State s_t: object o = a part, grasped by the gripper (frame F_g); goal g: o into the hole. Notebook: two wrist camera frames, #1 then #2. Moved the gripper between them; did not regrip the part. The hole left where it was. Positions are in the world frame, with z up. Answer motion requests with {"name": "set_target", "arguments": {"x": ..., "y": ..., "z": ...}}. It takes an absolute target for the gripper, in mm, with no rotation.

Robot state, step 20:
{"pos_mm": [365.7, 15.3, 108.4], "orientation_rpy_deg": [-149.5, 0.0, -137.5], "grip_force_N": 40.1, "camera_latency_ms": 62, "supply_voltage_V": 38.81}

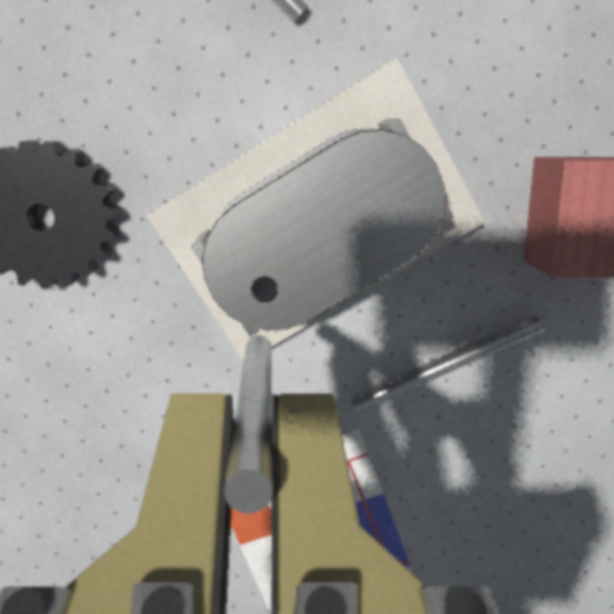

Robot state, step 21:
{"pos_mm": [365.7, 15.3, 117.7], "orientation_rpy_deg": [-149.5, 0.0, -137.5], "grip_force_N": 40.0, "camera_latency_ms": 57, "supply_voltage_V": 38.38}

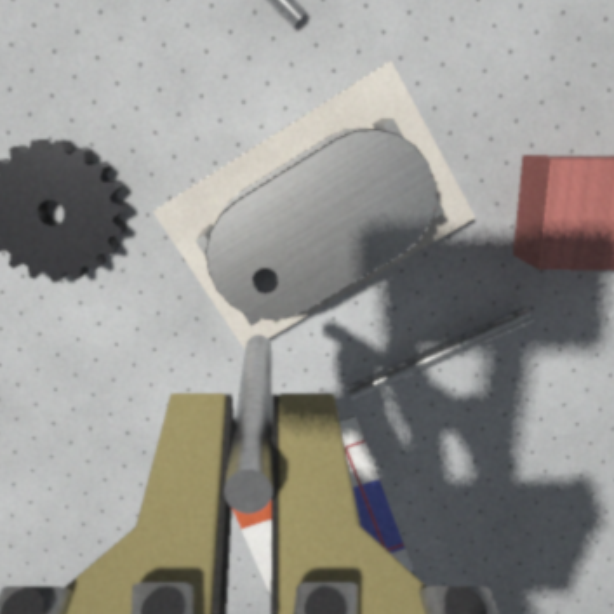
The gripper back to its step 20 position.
{"name": "set_target", "arguments": {"x": 365.7, "y": 15.3, "z": 108.4}}
